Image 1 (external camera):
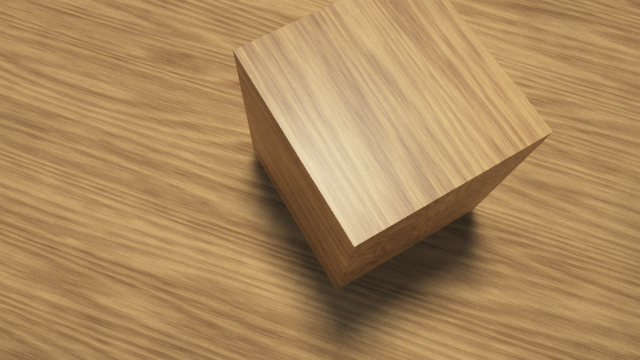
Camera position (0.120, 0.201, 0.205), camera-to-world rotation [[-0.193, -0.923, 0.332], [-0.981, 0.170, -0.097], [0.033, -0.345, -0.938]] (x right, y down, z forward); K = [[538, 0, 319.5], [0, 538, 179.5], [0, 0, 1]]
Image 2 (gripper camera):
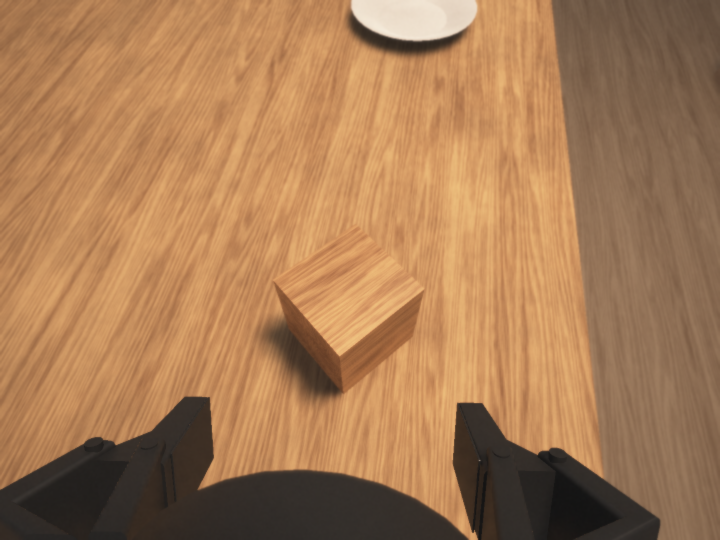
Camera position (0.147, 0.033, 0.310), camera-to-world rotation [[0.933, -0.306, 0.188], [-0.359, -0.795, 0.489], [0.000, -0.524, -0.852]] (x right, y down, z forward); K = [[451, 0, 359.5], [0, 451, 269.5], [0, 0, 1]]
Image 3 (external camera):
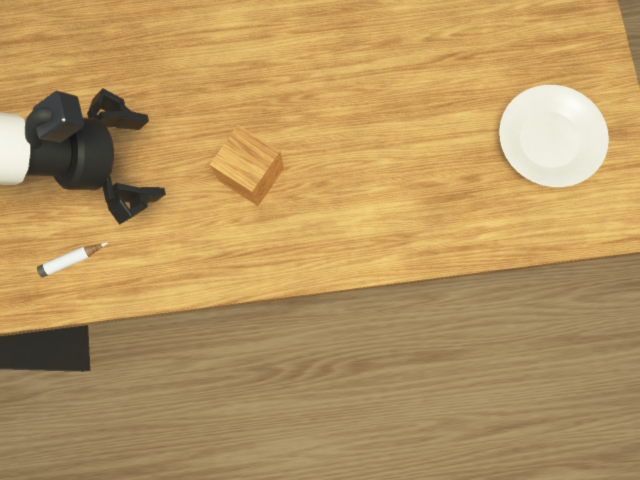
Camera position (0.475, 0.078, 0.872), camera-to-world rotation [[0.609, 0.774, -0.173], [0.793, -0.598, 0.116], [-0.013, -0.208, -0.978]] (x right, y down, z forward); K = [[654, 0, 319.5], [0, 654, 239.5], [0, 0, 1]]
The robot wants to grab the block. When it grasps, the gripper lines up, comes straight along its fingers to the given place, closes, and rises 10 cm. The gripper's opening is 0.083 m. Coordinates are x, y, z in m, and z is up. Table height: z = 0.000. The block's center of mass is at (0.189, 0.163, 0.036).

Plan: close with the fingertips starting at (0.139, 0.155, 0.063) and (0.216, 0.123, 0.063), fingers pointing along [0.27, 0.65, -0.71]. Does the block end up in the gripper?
No.
